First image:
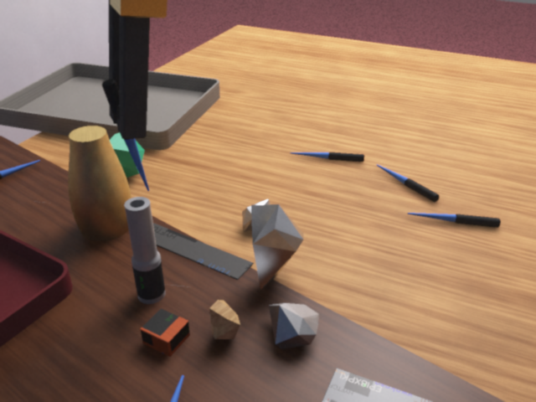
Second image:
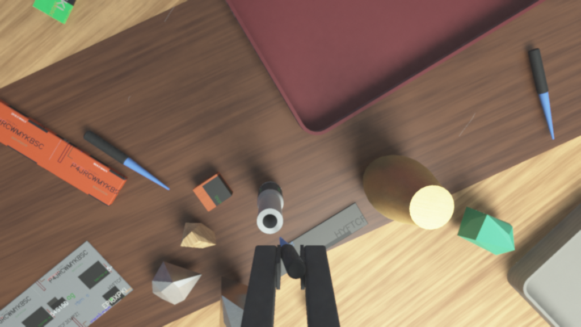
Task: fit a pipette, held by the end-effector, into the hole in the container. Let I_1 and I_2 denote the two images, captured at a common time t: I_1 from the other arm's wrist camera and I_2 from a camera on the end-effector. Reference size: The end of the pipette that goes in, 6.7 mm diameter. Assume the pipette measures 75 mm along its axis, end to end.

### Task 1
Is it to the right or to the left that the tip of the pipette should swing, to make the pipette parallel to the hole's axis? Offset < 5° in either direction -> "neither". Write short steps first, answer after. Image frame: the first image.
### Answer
Tip at (148, 190)
50 mm back along its center line: (122, 121)
If it were straight, that would be at (138, 119)
The difference has a component of 15.8 px to the left
At about 1.74 px/mm, that's 15.8 / 1.74 = 9.1 mm
Its rear end leans asin(9.1 / 50) = 10° that way, so its tip points to the right
So: left
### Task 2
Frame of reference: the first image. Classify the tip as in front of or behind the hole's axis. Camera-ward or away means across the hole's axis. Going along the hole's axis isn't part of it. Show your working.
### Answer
The first image: tip at (148, 190), hole at (137, 203)
The second image: tip at (280, 237), hole at (269, 221)
Let g be the gap along the axis, d the offset away from the first image's camera, and s the offset to the right in the first image
s ≈ 8.1 mm
In the first image it looks 7.1 mm out along the axis: 0.84 g + 0.54 d - 0.01 s = 7.1
In the second image it looks 6.5 mm across the axis (right is positive): 0.98 d - 0.18 s = 6.5
Solving: g = 3.3 mm, d = 8.1 mm
So: behind
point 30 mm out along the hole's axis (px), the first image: (130, 161)
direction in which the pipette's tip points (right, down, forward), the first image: [0.18, 0.81, 0.56]
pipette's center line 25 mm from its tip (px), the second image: (284, 245)
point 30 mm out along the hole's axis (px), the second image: (269, 238)
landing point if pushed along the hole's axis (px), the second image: (280, 236)
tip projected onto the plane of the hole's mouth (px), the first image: (149, 195)
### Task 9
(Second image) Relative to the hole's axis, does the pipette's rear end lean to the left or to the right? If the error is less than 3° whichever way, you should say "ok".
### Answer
right
